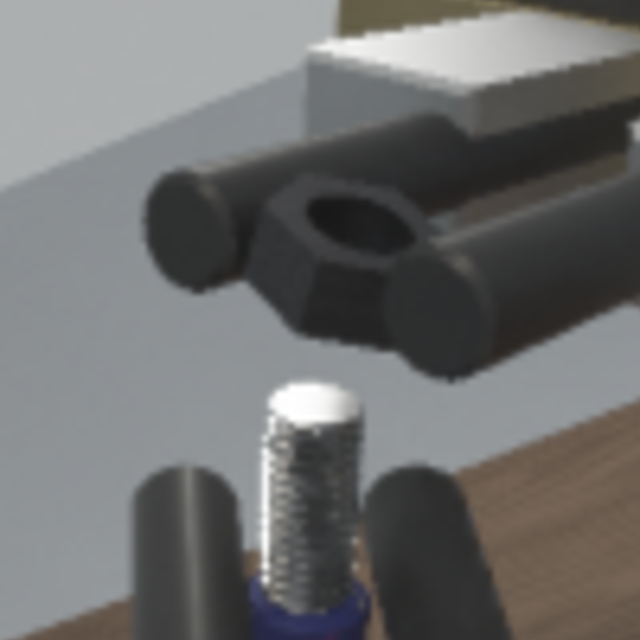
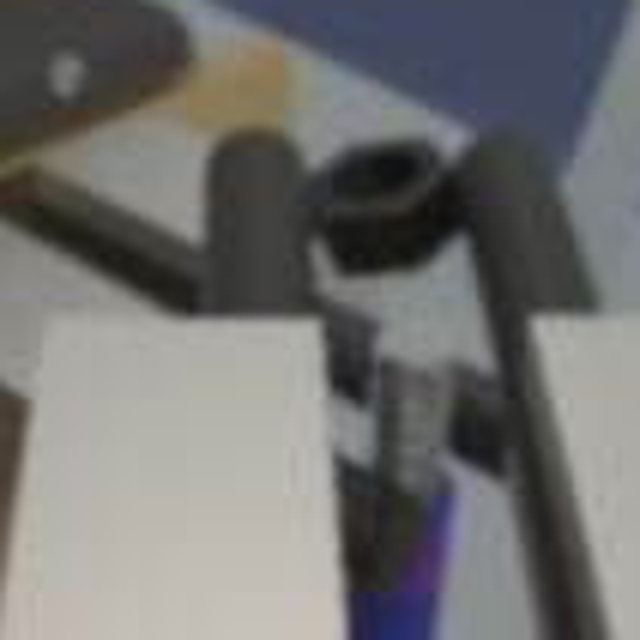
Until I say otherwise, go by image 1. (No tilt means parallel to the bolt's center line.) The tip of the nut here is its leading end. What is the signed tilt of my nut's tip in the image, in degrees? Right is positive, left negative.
-12°
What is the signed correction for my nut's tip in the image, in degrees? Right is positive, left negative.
12°
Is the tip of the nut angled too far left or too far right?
Too far left
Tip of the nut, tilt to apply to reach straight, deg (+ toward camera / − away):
10°
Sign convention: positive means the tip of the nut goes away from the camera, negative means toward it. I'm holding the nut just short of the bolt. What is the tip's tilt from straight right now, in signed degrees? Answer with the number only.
10
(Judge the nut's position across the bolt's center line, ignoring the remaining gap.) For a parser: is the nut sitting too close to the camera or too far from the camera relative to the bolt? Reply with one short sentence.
It is too close to the camera.
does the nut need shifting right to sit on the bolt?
no
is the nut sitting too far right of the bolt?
yes
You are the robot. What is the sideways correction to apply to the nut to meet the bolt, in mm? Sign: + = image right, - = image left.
-1.0 mm
